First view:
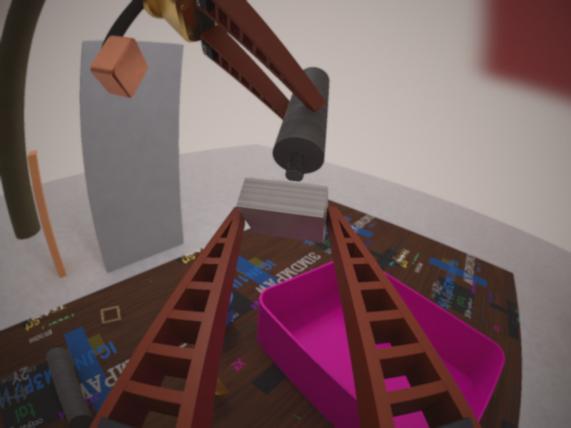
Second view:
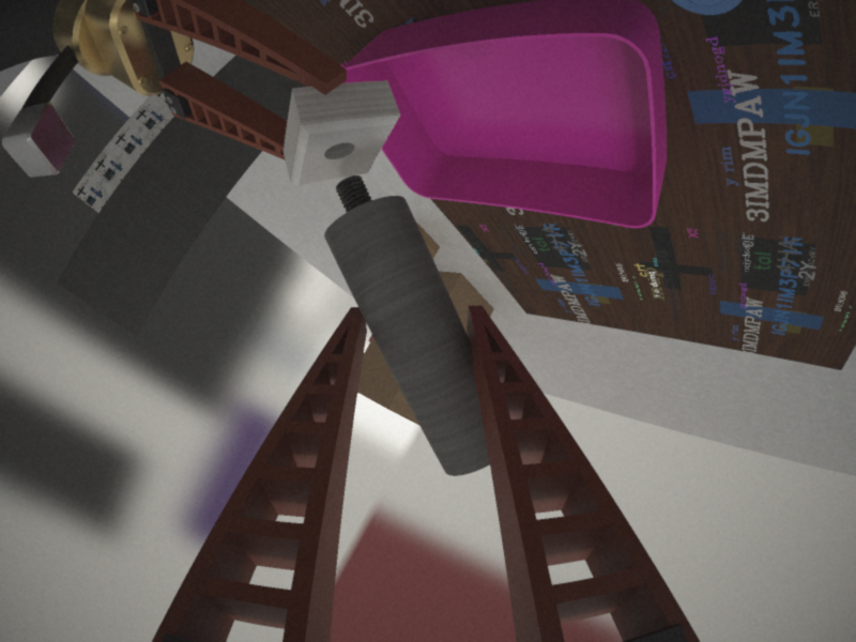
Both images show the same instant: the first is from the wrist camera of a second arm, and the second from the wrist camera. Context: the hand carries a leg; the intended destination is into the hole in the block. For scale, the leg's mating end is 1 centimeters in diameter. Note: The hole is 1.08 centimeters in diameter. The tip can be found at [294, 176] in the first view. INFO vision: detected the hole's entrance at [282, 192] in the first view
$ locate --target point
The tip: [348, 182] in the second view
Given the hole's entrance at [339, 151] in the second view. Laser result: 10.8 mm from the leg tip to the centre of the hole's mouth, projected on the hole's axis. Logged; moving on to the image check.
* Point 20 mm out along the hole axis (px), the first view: [290, 161]
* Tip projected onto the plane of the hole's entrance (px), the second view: [340, 156]
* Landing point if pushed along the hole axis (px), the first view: [290, 194]
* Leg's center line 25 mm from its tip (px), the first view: [300, 144]
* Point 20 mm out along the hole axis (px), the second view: [354, 202]
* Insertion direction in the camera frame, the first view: [-0.20, 0.90, -0.39]
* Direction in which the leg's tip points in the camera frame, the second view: [-0.43, -0.90, 0.01]
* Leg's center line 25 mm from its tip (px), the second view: [377, 245]
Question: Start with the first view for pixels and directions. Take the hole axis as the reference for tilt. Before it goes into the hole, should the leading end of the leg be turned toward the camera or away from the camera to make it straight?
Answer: away
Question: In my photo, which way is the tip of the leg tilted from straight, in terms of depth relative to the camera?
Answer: Toward the camera
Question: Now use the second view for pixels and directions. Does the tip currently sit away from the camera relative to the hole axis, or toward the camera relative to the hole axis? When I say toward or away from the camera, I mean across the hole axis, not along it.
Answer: Away
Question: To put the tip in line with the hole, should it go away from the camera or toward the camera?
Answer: Toward
